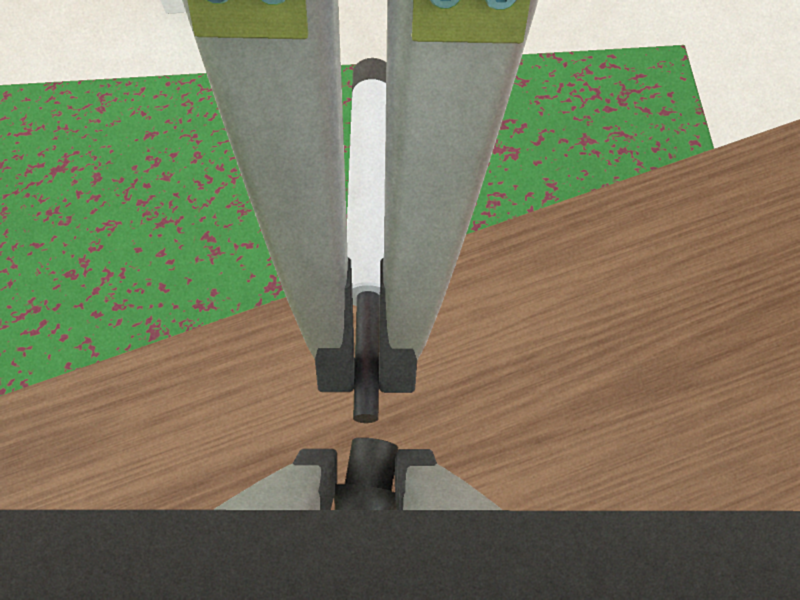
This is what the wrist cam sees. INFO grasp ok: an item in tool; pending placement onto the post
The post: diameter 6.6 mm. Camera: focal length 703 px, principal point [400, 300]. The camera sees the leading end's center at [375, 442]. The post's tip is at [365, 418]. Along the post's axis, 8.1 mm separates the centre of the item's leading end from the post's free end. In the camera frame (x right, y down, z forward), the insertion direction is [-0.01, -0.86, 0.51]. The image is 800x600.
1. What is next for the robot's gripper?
Swing the item's back end 8° to the right and 9° nearer to the camera, pivoting on its leading end. Move the item 2.5 mm to the left and 4.6 mm further from the camera. Then push it straight on.

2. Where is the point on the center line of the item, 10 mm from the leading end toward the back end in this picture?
[368, 483]

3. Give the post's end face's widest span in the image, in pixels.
25

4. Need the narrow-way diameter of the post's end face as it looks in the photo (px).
9

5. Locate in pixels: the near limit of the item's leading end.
[375, 438]

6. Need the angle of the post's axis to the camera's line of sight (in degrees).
69

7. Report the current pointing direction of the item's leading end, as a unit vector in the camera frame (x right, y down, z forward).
[0.15, -0.91, 0.38]

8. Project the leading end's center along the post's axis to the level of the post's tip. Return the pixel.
[375, 412]

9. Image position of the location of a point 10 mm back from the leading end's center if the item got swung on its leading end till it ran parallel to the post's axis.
[374, 483]
